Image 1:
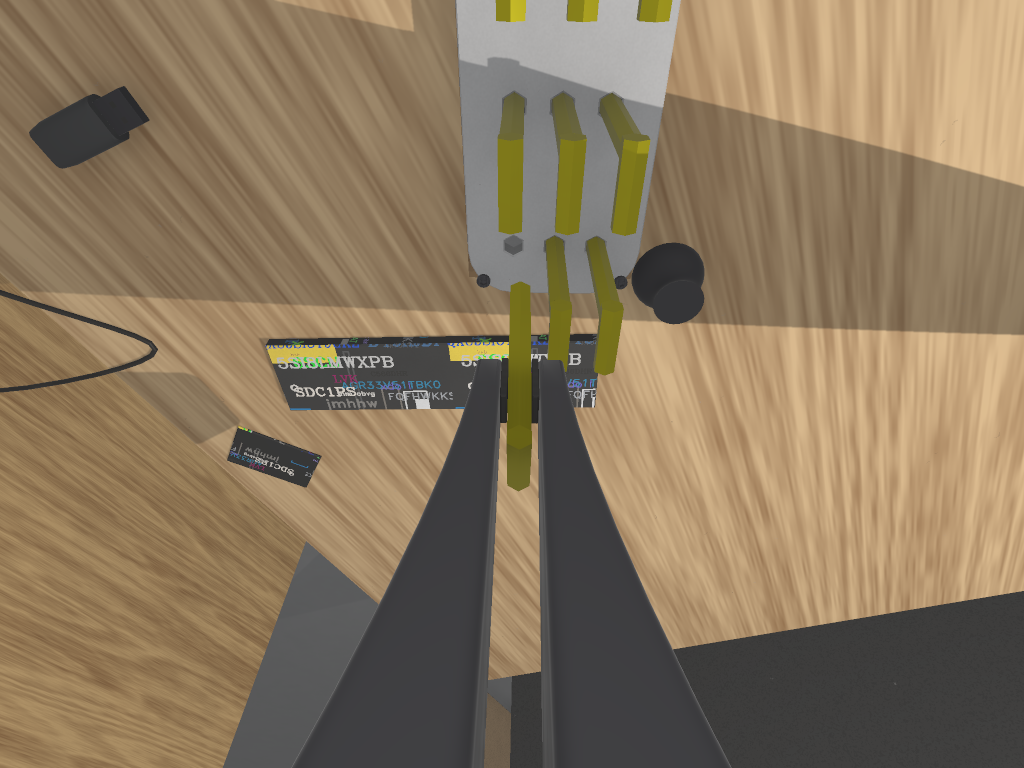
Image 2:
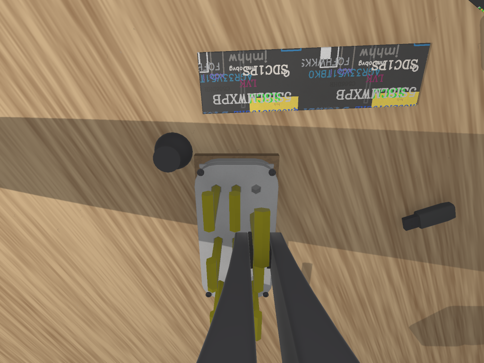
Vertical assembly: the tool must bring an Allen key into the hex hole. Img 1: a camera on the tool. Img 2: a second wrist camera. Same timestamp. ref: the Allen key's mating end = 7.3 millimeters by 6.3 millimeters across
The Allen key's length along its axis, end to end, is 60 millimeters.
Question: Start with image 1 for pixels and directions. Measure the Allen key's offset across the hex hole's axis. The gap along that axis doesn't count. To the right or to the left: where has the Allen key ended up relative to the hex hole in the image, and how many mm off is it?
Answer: To the right, 2.9 mm

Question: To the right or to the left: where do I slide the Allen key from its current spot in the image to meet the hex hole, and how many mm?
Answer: To the left, 2.9 mm

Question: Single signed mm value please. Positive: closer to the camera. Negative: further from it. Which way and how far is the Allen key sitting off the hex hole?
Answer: 2.4

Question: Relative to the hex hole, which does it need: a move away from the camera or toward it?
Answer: away

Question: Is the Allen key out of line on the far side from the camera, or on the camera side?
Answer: On the camera side, 2.4 mm.

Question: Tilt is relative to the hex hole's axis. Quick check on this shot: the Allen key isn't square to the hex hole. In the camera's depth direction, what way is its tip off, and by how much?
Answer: Toward the camera, 14.2°
